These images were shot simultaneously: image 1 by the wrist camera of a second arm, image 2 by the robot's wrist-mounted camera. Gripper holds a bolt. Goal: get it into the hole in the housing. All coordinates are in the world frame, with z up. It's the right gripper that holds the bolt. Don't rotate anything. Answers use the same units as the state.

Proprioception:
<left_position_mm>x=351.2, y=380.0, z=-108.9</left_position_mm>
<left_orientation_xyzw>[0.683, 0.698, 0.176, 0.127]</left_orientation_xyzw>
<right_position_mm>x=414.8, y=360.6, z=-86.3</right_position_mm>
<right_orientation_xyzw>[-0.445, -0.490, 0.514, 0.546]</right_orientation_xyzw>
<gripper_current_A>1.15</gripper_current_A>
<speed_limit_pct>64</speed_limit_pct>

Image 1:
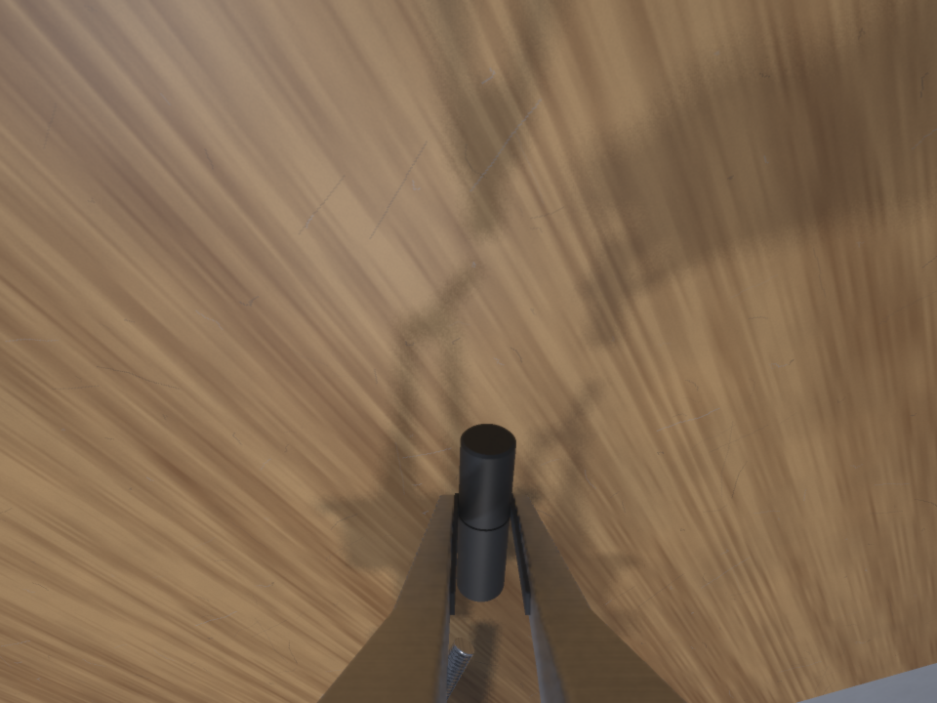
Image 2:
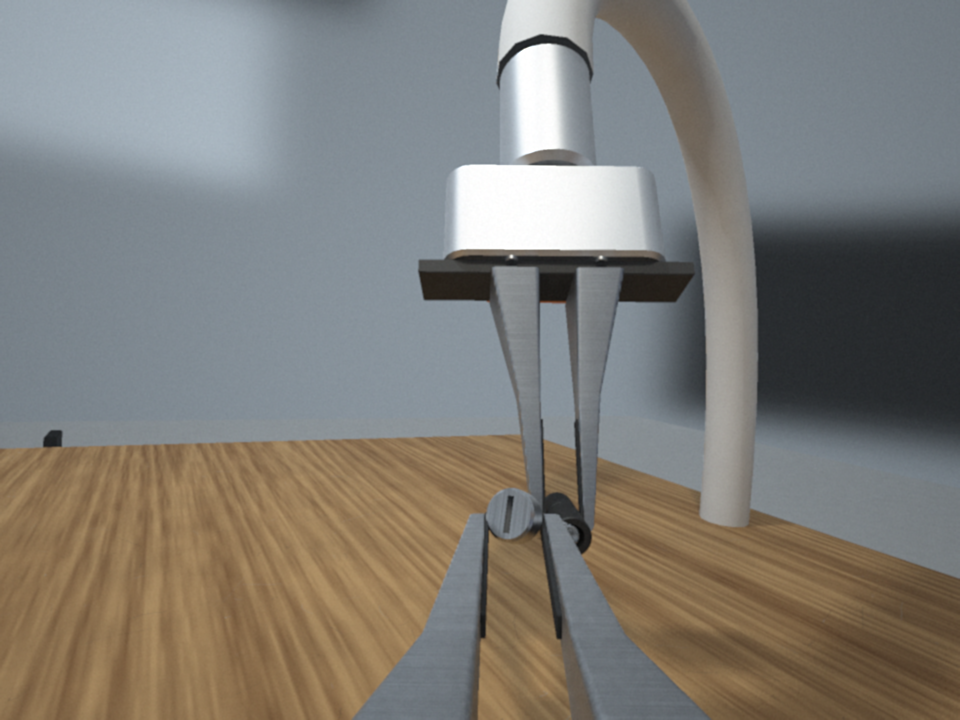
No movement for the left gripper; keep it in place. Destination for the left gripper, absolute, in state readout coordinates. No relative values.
x=351.2, y=380.0, z=-108.9
